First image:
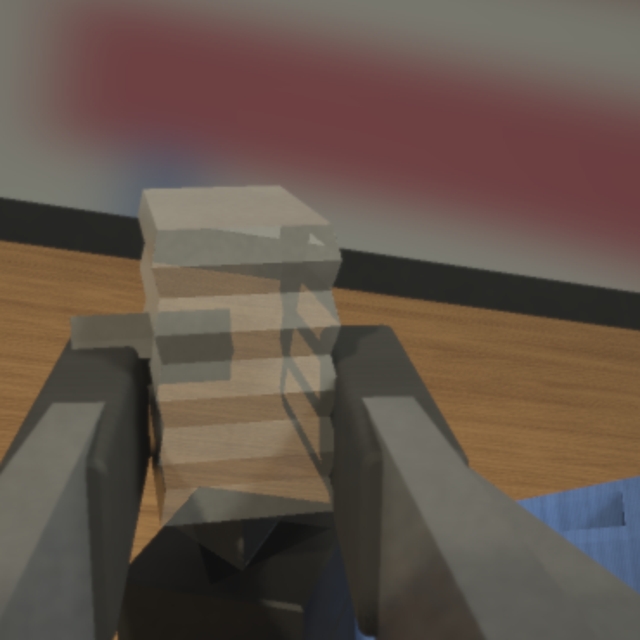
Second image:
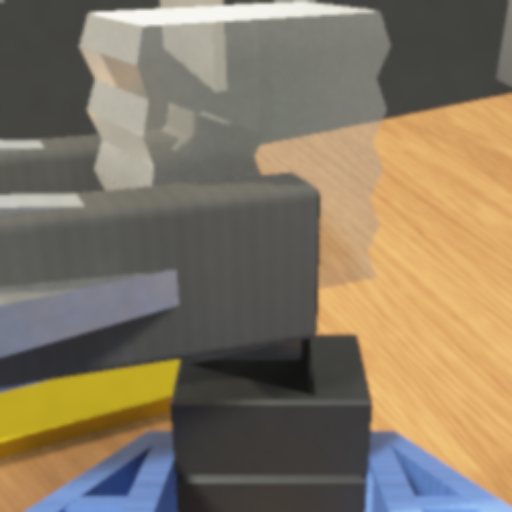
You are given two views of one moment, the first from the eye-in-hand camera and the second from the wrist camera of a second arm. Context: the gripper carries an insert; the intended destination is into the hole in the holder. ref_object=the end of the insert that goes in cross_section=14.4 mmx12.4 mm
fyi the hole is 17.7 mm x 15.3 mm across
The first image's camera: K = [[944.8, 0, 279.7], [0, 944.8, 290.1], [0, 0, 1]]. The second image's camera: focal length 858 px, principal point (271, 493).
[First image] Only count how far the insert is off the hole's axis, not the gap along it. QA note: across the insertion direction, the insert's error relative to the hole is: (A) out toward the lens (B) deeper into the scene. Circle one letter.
A

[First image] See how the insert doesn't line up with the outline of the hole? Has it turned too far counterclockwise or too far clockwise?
counterclockwise

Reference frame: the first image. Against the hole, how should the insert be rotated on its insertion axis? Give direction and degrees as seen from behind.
Clockwise 28.0°

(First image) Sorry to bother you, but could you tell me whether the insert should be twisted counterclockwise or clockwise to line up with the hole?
Clockwise

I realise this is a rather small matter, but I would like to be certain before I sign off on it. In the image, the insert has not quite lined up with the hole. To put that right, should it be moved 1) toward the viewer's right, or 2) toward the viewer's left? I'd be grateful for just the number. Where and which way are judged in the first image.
1
